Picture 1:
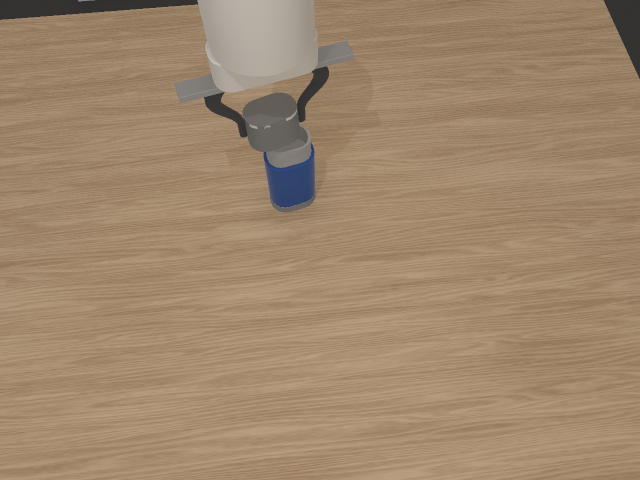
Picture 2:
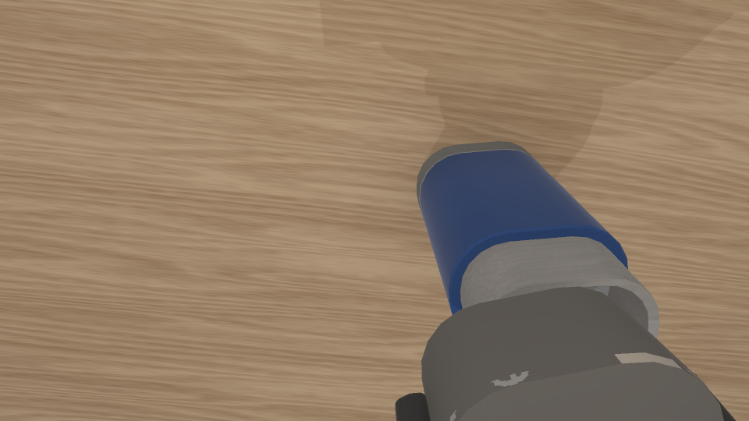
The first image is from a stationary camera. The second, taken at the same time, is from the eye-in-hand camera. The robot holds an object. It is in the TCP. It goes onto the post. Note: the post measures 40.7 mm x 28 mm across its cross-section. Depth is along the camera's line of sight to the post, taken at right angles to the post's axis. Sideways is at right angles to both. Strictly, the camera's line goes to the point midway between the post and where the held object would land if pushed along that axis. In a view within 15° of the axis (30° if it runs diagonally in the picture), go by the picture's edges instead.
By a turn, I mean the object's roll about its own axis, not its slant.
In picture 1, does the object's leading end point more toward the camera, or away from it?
away
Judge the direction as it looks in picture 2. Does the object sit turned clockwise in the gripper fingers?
no
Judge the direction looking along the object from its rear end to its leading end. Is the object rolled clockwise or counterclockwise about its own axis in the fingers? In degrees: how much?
counterclockwise, 7°
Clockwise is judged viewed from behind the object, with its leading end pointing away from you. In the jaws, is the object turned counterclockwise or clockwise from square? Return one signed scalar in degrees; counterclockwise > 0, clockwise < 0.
7
